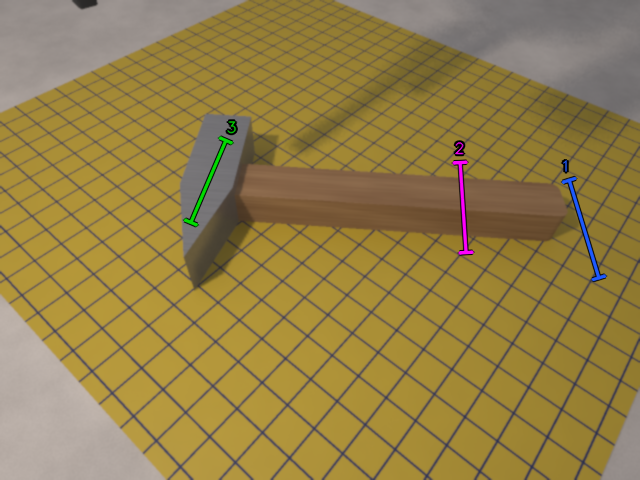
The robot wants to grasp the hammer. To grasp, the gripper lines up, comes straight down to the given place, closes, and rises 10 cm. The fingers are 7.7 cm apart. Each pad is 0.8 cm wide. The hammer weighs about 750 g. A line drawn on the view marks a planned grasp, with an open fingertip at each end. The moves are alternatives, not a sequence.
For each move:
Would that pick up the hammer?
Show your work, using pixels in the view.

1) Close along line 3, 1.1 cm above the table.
Open fingertips: [190, 222] and [225, 140]
Way in: a finger hits the hammer at [181, 207].
Answer: No

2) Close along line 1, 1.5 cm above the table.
Open fingertips: [598, 277] and [569, 180]
Way in: clear.
Between the pads: nothing. They close 0.7 cm to the side of it.
Answer: No
